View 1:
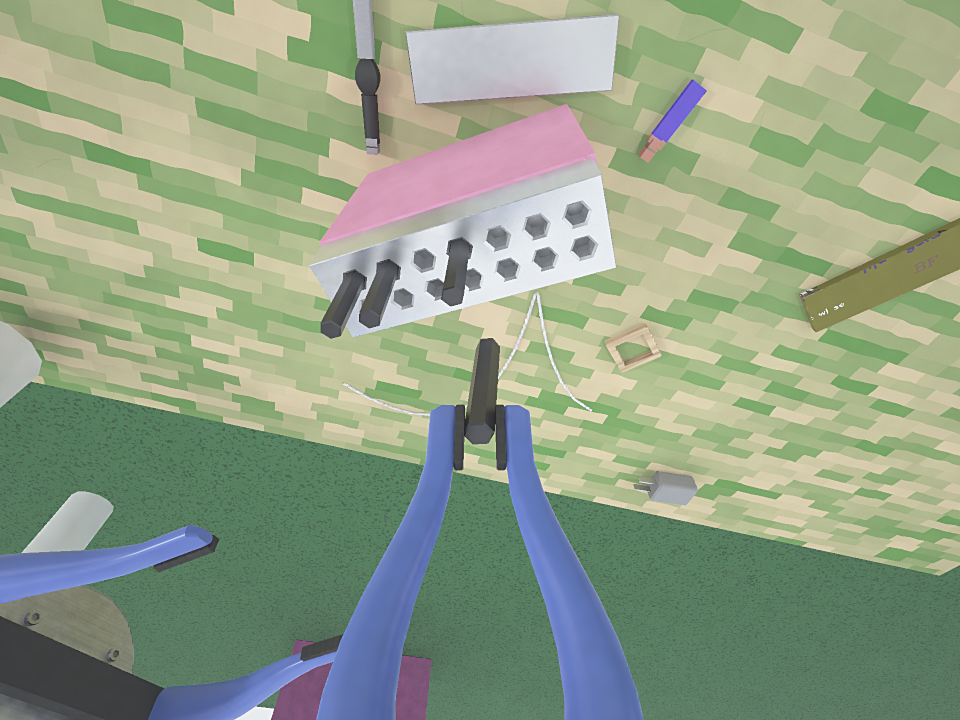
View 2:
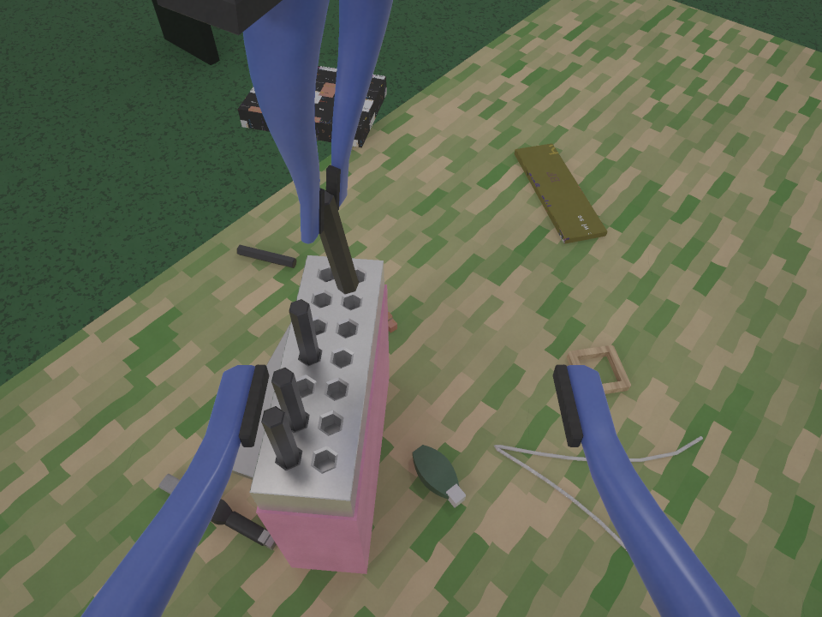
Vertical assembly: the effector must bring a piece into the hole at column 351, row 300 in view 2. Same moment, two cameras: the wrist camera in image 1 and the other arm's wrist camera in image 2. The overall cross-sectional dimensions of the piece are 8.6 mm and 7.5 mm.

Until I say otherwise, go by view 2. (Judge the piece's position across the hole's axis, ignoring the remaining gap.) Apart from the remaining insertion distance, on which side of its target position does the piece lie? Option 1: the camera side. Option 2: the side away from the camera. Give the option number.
1

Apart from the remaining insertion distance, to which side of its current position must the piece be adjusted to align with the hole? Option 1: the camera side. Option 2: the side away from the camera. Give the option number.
2

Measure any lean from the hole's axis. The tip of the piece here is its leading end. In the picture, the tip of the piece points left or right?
right

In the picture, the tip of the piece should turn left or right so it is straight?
left

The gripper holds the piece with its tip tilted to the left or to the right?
The tip is tilted to the right.

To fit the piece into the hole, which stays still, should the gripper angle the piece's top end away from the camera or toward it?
Angle the top end 2 degrees toward the camera.

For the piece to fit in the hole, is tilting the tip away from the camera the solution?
Yes

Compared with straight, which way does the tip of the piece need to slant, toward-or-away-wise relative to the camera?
Away from the camera

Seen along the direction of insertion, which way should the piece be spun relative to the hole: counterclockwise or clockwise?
It should be spun counterclockwise.
